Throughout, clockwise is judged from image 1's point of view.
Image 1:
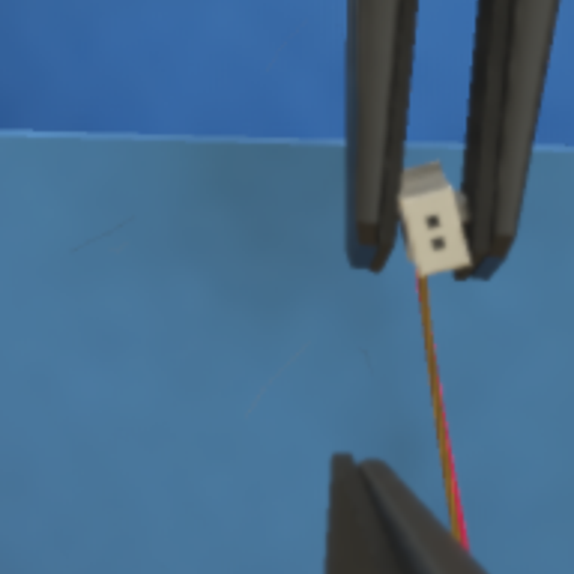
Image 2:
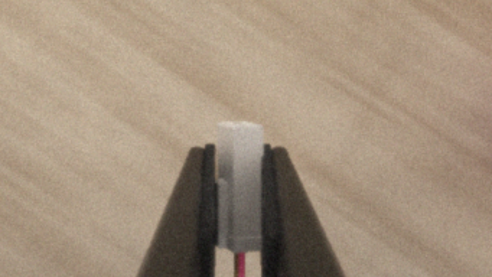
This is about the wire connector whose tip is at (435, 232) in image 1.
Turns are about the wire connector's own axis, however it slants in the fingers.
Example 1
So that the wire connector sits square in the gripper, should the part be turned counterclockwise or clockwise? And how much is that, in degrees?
Clockwise, 20°
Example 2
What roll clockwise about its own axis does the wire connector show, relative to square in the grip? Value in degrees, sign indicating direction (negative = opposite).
-20
